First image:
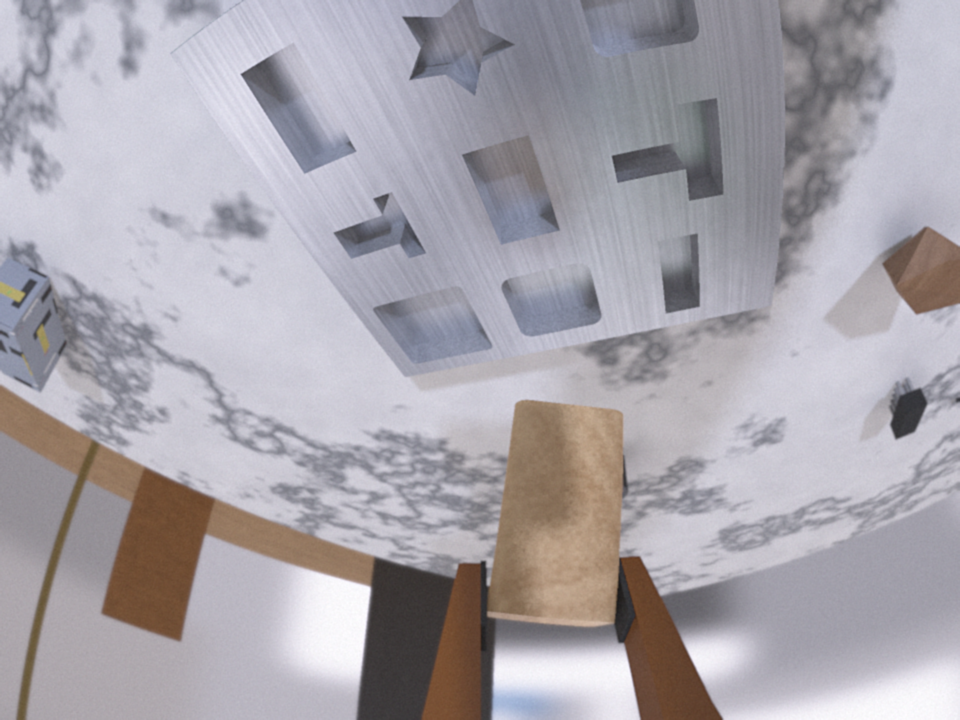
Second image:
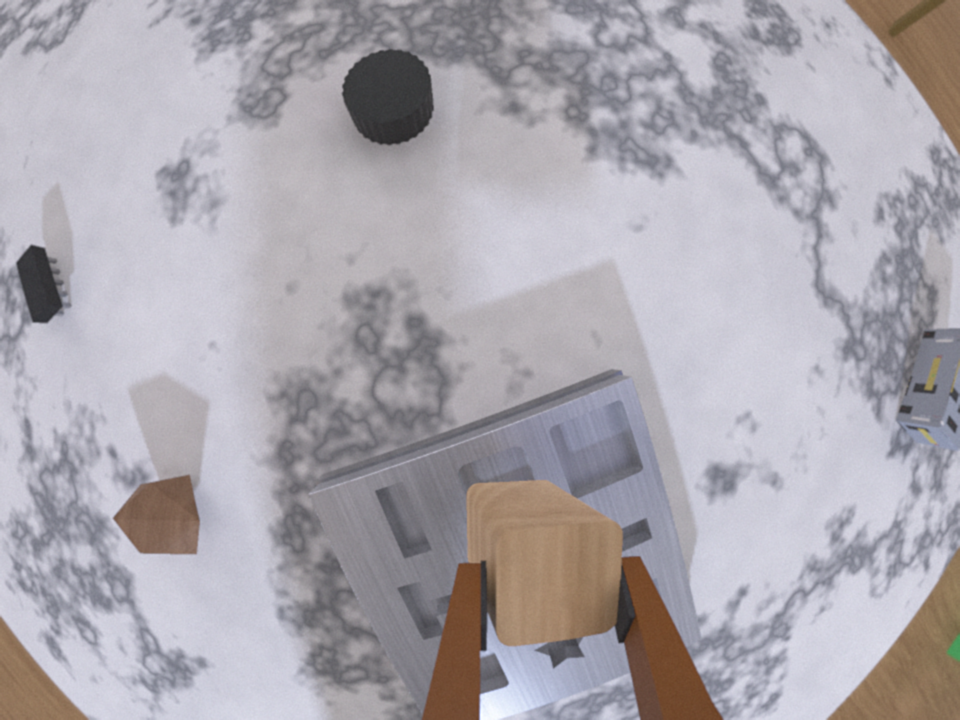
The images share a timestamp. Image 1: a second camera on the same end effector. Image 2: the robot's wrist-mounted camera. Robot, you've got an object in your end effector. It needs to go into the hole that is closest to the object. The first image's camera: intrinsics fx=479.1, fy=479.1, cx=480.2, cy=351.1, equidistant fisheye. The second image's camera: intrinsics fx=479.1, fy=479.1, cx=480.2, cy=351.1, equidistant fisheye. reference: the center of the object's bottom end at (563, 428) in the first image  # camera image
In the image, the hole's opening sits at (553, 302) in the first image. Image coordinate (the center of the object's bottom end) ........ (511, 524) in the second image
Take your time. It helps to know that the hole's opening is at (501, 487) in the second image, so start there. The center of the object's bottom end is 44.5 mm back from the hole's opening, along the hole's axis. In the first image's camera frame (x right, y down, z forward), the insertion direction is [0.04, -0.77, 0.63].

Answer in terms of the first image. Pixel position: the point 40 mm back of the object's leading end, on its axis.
(549, 582)

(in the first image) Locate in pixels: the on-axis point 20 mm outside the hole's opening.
(557, 351)

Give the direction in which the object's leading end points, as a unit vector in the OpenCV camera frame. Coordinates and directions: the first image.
[0.15, -0.82, 0.56]

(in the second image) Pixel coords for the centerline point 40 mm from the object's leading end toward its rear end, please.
(548, 571)

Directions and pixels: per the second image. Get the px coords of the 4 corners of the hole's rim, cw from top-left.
(455, 467), (522, 443), (545, 506), (479, 530)

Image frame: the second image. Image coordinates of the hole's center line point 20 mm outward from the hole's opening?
(505, 503)

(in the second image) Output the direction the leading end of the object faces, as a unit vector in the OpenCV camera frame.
[-0.15, 0.08, 0.99]

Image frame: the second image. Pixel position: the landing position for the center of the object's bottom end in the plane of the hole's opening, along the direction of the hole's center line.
(499, 484)

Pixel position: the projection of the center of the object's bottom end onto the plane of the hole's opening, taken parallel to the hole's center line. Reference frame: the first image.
(554, 305)

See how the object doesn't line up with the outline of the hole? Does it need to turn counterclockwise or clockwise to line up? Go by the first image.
counterclockwise

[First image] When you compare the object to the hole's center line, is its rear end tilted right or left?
left

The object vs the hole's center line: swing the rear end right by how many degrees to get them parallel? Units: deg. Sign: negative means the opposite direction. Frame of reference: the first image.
7

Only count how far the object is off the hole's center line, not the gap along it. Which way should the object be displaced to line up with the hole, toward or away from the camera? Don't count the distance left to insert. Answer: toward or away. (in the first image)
toward

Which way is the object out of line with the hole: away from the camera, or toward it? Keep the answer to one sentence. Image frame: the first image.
It is out of line away from the camera.

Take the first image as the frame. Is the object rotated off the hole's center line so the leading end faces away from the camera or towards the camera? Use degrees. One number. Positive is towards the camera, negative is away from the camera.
4

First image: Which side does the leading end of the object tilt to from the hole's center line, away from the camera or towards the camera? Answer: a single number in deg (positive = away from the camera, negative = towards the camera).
-4

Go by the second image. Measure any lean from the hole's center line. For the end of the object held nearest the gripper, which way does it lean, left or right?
right

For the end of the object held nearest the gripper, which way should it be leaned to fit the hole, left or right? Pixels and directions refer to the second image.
left
